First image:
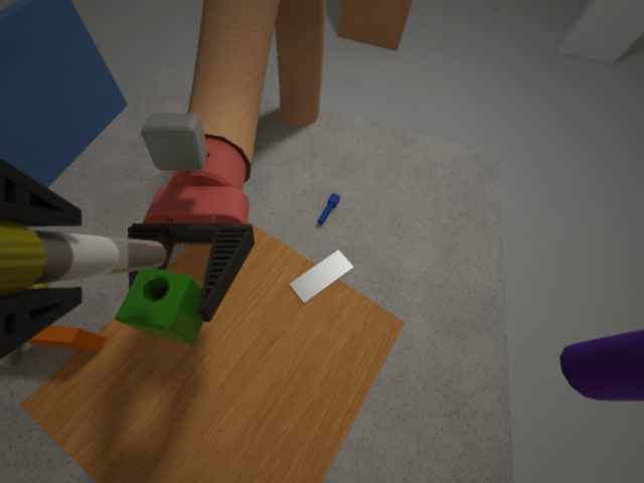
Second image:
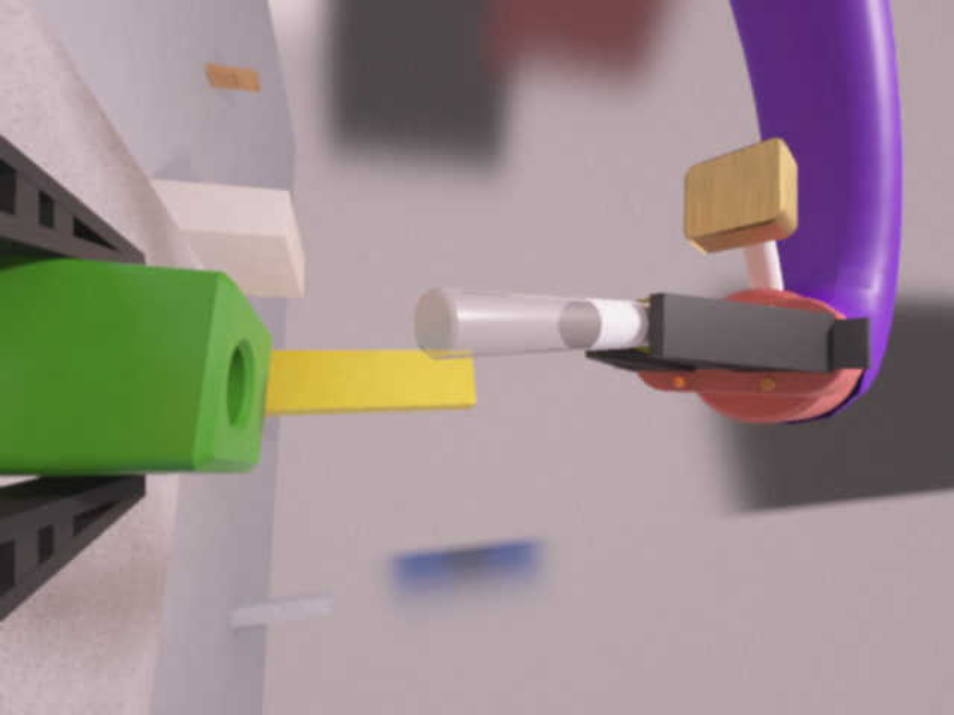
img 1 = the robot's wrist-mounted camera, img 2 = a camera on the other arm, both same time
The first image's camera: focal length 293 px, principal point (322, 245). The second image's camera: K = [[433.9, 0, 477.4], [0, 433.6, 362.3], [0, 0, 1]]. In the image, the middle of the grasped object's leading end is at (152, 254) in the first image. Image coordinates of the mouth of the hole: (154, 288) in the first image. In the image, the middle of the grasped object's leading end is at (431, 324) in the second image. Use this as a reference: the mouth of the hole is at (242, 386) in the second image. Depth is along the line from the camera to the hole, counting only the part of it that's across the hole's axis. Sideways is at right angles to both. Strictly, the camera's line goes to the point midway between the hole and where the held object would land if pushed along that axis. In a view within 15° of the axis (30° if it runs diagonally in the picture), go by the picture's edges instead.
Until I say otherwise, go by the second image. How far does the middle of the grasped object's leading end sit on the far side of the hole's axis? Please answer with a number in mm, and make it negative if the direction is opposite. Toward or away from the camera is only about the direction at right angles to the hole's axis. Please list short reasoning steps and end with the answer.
The second image: tip at (431, 324), hole at (242, 386)
The first image: tip at (152, 254), hole at (154, 288)
Let g be the gap along the axis, d the offset away from the second image's camera, and s the offset downward in the second image
s ≈ -13.3 mm
In the second image it looks 31.5 mm out along the axis: 0.97 g + 0.25 d + 0.02 s = 31.5
In the first image it looks -11.8 mm across the axis (down is positive): 0.77 d + 0.64 s = -11.8
Solving: g = 33.8 mm, d = -4.3 mm
Final answer: -4.3
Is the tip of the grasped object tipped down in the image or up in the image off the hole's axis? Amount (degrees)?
5 deg down
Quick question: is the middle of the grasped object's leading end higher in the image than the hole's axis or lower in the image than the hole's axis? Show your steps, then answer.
Tip at (431, 324), hole at (242, 386)
Gap along the axis ≈ 34.0 mm
Pushed straight in, it lands at (238, 312)
Its miss has a component of 74.2 px up in the image
Scale that way ≈ 5.56 px/mm
Offset = 74.2 / 5.56 = 13.3 mm
Final answer: Higher
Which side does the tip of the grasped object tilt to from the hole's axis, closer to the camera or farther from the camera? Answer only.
Closer
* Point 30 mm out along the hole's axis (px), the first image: (127, 267)
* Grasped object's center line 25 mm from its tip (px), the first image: (129, 255)
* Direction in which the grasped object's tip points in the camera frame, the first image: [-0.17, 0.02, 0.99]
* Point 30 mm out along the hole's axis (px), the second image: (406, 390)
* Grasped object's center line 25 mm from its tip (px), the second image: (520, 324)
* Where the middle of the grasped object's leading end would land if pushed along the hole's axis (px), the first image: (178, 280)
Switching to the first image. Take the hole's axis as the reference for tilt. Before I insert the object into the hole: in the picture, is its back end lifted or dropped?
Dropped
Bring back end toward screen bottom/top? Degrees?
Toward screen top, 17°
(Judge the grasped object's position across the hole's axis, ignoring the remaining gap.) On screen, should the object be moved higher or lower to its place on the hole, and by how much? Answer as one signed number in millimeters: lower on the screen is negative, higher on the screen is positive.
-12.2 mm
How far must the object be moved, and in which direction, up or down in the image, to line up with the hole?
12.2 mm down
